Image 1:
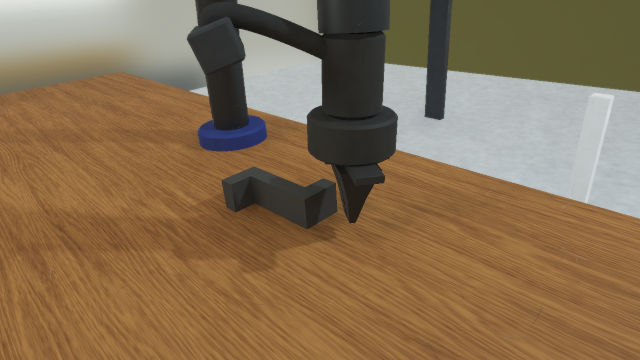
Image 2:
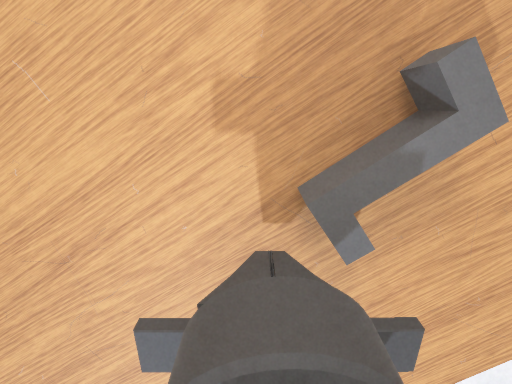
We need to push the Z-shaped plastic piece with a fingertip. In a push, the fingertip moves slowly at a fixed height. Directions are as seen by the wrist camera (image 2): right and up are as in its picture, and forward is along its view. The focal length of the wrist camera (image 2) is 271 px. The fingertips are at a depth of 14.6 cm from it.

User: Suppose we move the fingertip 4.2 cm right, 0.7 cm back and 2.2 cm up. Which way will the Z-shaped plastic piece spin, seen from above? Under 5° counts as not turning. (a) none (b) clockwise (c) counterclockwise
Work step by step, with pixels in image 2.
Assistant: The push goes from (269, 254) to (352, 213).
In image 2, it goes mostly right.
The center of mass is at (387, 159).
The push's line passes below the center of mass.
Pushing right, below the center of mass, turns it counterclockwise.
Answer: c

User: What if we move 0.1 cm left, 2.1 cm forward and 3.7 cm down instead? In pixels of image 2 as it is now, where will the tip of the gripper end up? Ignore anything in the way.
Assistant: (266, 305)
